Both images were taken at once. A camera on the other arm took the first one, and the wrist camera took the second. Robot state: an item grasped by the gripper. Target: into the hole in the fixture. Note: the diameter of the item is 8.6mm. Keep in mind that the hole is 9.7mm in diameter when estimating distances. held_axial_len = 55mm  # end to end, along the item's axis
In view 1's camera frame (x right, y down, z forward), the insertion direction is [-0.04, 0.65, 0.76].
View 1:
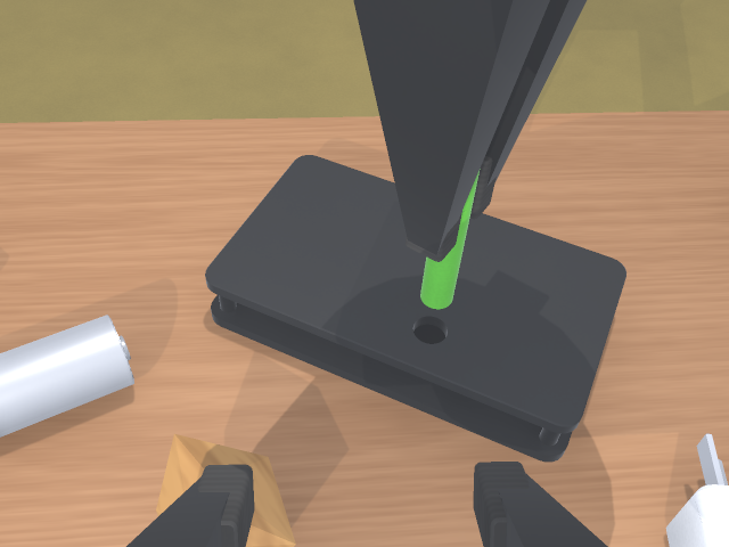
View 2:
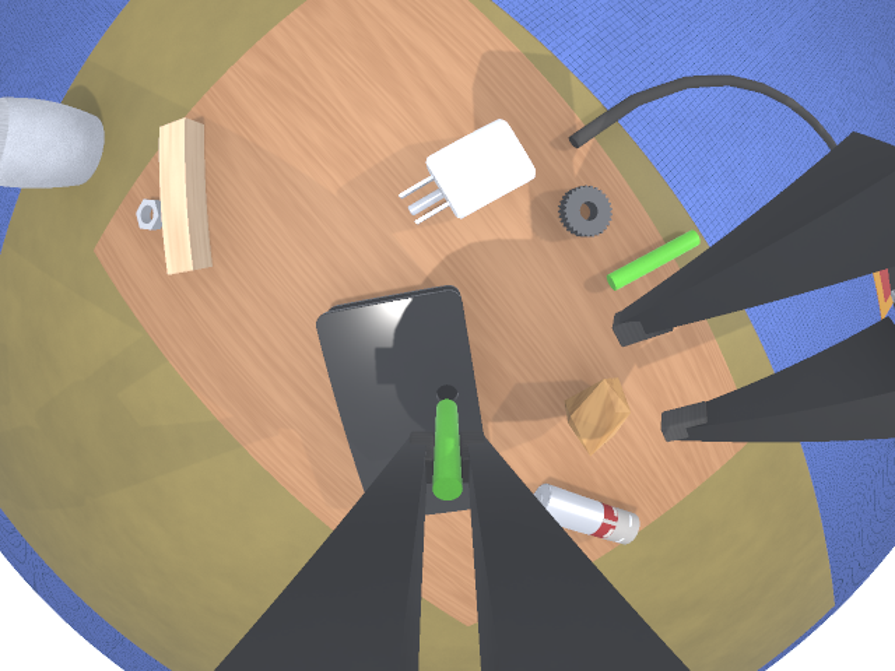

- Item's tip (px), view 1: (436, 296)
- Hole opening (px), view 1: (430, 329)
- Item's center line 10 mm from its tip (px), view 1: (441, 271)
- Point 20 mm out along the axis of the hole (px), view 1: (438, 283)
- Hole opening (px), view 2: (447, 394)
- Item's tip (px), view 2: (446, 408)
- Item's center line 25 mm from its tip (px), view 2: (447, 438)
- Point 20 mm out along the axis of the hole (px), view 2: (447, 414)
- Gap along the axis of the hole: 14.7 mm
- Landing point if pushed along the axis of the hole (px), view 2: (446, 394)
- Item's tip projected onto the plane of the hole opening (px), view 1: (430, 329)

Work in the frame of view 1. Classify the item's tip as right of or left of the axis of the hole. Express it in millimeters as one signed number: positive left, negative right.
0.0
